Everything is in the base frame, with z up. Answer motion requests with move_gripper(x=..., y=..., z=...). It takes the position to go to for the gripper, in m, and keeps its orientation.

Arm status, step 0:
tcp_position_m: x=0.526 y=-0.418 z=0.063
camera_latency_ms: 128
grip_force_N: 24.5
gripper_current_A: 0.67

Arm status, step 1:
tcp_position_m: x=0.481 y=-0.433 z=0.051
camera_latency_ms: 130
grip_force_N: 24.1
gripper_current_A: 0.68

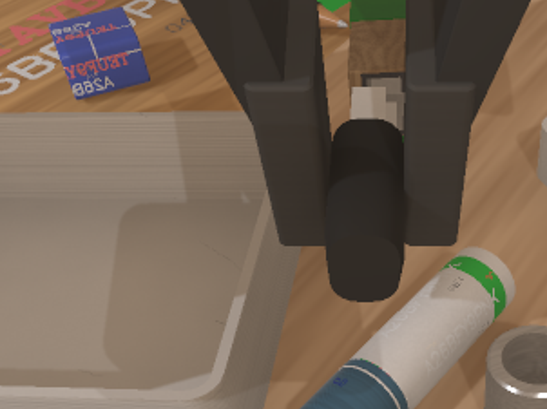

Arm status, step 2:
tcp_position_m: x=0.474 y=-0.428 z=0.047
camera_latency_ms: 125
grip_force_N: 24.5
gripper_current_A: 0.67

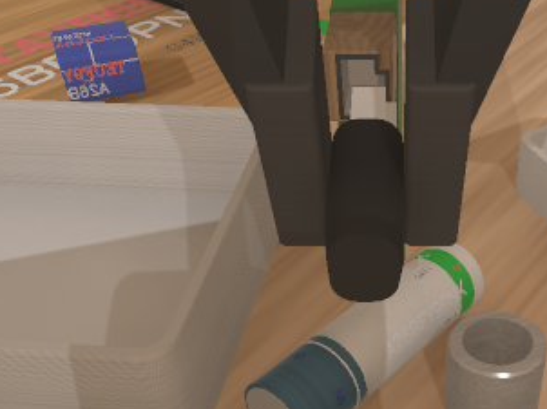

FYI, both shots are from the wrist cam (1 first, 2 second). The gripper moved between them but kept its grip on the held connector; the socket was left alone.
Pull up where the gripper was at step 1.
x=0.481 y=-0.433 z=0.051
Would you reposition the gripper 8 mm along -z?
move_gripper(x=0.474, y=-0.428, z=0.039)
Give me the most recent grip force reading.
24.5 N
